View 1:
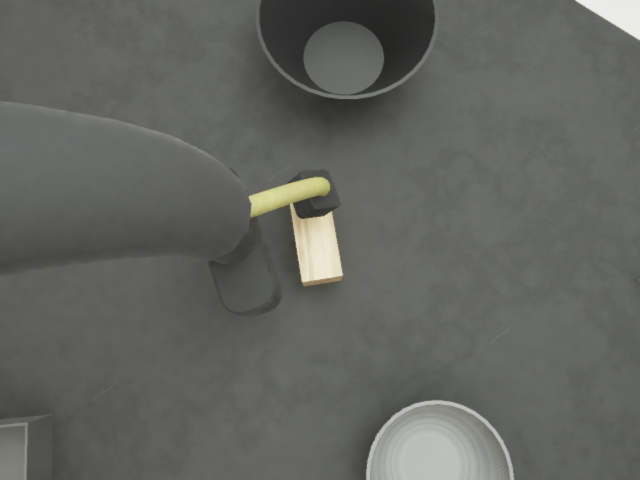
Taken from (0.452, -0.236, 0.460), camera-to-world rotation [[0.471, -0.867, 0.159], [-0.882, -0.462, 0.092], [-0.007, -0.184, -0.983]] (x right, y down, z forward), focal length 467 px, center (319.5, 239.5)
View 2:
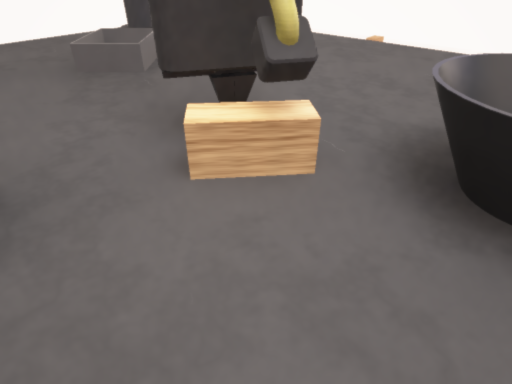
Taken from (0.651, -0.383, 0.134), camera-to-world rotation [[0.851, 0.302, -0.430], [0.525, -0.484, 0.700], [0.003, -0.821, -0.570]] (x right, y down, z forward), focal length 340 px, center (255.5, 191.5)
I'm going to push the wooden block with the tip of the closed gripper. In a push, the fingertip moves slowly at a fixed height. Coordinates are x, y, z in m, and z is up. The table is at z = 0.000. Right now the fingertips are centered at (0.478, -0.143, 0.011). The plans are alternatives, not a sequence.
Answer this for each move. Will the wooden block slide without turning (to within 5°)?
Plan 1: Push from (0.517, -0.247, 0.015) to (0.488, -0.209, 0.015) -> No
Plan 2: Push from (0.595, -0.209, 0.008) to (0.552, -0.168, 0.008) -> No
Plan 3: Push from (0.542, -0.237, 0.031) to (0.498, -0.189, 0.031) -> No
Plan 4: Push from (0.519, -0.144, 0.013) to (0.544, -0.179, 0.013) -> No
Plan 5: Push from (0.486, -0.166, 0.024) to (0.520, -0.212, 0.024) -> No
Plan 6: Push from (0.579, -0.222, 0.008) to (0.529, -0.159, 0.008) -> No
